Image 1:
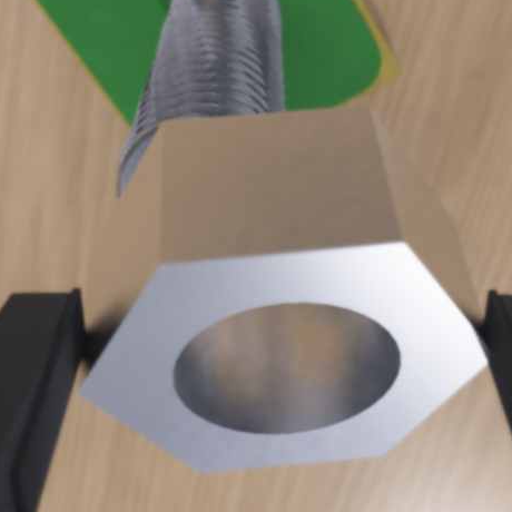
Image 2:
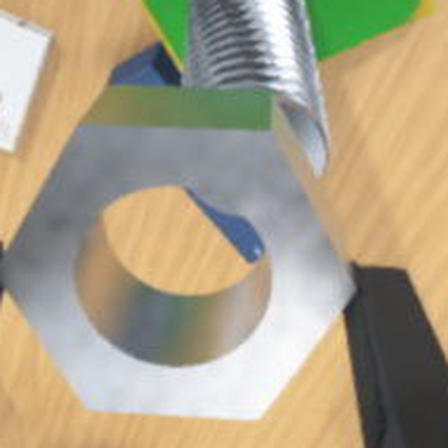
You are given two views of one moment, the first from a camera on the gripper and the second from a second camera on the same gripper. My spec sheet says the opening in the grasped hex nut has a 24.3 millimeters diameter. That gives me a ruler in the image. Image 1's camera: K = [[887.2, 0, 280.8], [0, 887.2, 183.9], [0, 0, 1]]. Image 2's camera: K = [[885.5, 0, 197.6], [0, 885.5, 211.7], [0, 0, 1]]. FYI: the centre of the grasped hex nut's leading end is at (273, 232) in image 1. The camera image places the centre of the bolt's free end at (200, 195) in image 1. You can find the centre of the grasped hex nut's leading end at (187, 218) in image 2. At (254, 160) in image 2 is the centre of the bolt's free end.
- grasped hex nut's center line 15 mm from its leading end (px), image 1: (283, 332)
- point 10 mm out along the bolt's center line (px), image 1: (195, 234)
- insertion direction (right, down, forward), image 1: [-0.01, -0.47, 0.88]
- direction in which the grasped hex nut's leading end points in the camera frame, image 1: [-0.08, -0.69, 0.72]
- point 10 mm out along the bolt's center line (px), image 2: (256, 199)
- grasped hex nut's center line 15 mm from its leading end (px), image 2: (176, 262)
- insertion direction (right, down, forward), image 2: [0.02, -0.61, 0.80]
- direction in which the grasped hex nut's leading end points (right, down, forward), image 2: [0.08, -0.36, 0.93]
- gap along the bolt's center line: 12.9 mm
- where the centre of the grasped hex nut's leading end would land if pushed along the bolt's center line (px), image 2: (189, 167)
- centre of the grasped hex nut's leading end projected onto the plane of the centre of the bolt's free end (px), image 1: (272, 183)
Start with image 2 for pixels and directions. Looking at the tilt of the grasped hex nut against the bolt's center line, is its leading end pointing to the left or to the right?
right
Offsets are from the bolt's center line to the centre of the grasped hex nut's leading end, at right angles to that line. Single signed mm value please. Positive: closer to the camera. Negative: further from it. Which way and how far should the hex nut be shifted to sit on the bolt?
1.3
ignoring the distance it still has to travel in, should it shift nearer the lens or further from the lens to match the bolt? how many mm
nearer the lens, 1.3 mm
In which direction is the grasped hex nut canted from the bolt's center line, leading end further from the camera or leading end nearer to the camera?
further
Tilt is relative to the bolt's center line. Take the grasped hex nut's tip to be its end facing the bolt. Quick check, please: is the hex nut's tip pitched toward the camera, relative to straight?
No
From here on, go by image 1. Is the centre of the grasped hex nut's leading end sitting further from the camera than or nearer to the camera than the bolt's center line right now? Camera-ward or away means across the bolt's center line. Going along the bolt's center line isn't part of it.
nearer
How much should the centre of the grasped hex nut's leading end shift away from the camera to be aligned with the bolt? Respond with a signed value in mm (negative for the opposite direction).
+2.7
